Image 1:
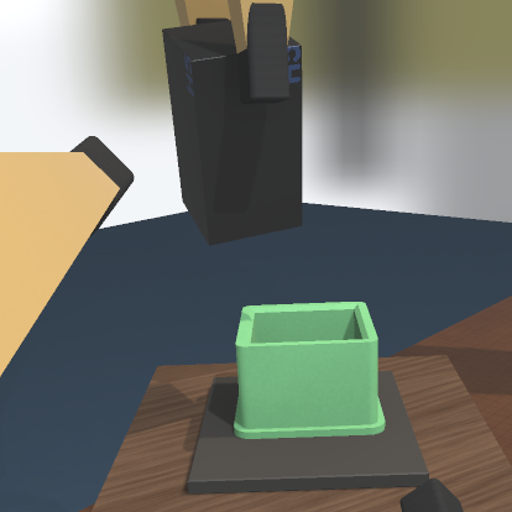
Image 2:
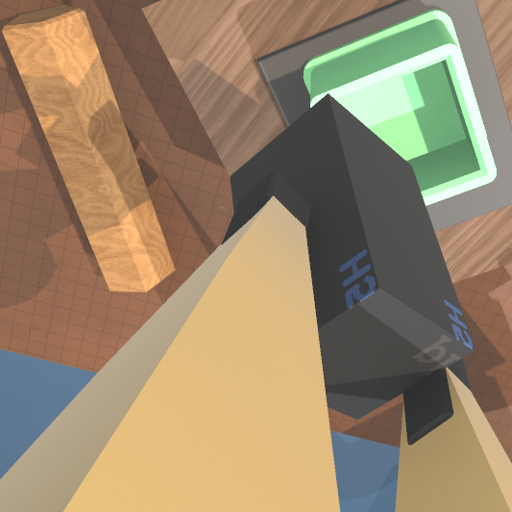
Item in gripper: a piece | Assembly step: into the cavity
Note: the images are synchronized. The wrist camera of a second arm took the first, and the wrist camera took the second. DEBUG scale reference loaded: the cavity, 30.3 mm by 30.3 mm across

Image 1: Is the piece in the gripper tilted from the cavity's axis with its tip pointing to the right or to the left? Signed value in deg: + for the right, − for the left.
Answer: -1

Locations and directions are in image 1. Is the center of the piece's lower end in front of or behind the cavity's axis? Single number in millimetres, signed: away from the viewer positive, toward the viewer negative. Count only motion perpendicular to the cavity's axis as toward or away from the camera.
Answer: 13.2

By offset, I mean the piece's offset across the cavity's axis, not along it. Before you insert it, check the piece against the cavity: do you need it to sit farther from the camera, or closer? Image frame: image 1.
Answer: Closer

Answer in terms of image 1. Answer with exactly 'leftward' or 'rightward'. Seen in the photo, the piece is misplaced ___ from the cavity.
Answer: leftward

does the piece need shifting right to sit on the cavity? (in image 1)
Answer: yes

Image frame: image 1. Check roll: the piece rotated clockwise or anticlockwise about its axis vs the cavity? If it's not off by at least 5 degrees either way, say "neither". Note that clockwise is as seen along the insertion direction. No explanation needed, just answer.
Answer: anticlockwise

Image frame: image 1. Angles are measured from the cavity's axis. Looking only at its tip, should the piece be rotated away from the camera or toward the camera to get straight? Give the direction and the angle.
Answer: Toward the camera, 19°

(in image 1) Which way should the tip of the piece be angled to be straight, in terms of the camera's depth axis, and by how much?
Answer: Toward the camera, 19°
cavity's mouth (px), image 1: (305, 322)
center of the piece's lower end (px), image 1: (240, 213)
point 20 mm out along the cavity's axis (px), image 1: (302, 253)
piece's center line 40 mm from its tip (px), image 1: (231, 72)
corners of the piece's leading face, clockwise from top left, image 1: (182, 201), (268, 185), (302, 226), (209, 246)
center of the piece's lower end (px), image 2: (322, 170)
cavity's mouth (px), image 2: (406, 141)
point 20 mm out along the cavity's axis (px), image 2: (415, 174)
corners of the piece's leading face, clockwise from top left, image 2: (229, 175), (327, 92), (411, 165), (318, 234)
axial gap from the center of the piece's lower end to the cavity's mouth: 29.4 mm
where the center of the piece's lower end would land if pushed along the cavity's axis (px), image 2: (322, 120)
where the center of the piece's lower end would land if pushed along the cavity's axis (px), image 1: (246, 311)

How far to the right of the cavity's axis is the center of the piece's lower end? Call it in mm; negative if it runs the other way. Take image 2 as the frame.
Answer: -19.7

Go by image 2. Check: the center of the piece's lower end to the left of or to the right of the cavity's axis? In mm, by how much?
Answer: left, 19.7 mm
